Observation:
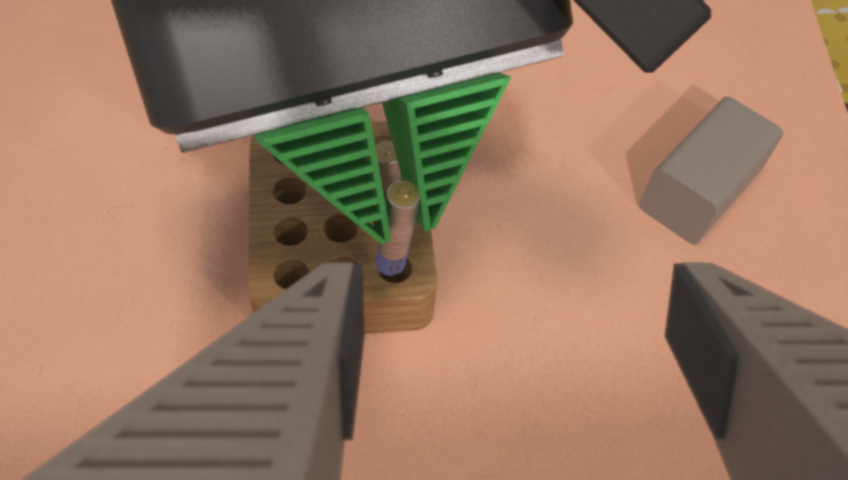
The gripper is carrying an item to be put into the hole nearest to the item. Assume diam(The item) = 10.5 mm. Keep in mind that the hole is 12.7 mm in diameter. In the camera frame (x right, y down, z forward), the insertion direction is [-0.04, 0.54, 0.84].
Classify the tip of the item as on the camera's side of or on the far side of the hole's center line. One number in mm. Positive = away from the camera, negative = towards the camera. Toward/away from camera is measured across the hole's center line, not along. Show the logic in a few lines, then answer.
Tip at [390, 262], hole at [394, 267]
Gap along the axis ≈ 8.9 mm
Pushed straight in, it lands at [389, 275]
Its miss has a component of 8.0 px towards the camera
Scale that way ≈ 2.38 px/mm
Offset = 8.0 / 2.38 = 3.4 mm
So: -3.4

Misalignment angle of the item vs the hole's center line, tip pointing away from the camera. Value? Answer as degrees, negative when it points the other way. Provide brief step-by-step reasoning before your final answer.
If it were straight, the item would be seen about 31° from end-on
It's seen about 29° from end-on
Its top leans 31 - 29 = 2° towards the camera, so its tip points away from the camera
So: 2

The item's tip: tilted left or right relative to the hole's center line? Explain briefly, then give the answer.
Tip at [390, 262]
30 mm back along its center line: [398, 217]
If it were straight, that would be at [390, 215]
The difference has a component of 8.2 px right
At about 3.09 px/mm, that's 8.2 / 3.09 = 2.7 mm
Its top leans asin(2.7 / 30) = 5° that way, so its tip points left
So: left

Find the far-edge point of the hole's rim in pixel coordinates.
[395, 252]

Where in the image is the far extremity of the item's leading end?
[390, 250]

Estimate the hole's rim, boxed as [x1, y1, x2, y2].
[377, 252, 412, 282]

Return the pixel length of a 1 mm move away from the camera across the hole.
2.4

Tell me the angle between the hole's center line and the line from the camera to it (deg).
31°

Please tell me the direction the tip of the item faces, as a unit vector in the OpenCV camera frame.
[-0.13, 0.51, 0.85]
